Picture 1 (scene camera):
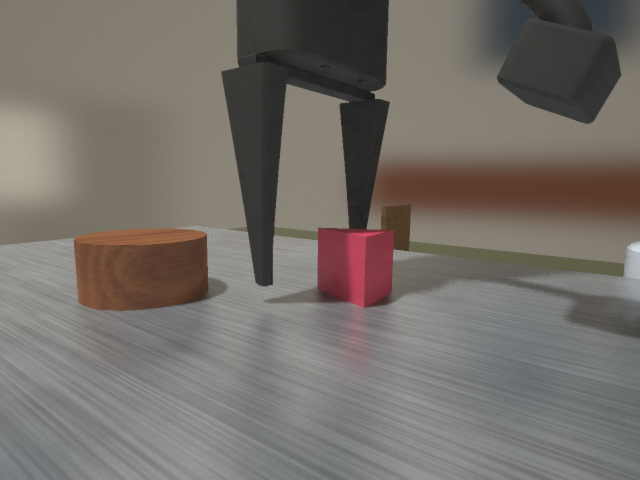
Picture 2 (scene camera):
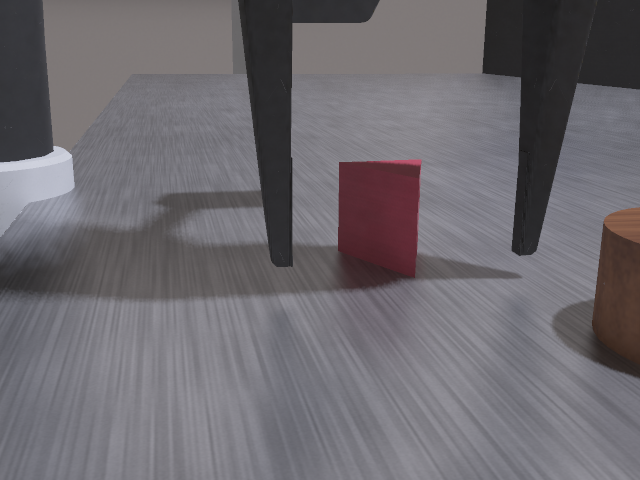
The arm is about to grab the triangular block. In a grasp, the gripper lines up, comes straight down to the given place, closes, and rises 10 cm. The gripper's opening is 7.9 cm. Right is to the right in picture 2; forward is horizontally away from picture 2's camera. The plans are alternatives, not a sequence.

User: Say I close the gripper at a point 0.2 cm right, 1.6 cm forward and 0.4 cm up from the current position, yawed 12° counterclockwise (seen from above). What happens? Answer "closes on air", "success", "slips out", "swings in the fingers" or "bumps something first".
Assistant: success

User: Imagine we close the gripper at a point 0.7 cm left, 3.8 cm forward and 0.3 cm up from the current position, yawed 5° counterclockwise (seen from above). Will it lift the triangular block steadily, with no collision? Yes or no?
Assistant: Yes

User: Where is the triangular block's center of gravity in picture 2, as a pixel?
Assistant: (390, 212)
